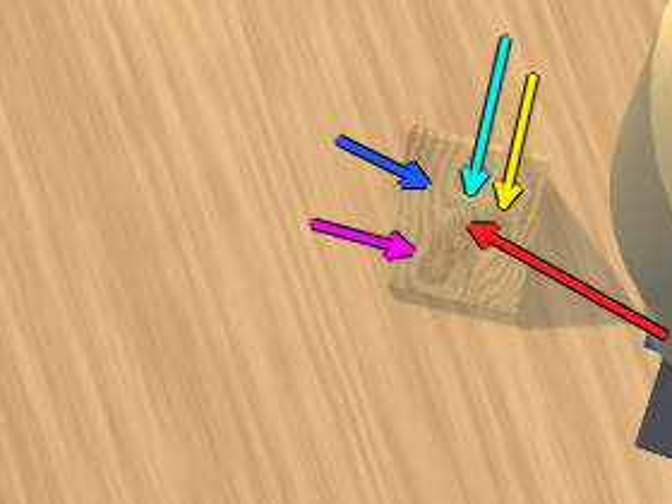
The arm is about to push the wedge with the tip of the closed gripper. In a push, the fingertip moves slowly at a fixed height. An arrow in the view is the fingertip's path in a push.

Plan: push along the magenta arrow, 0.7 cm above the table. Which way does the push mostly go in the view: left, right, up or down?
right

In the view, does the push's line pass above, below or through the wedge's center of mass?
Below it

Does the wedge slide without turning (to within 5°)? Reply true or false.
false
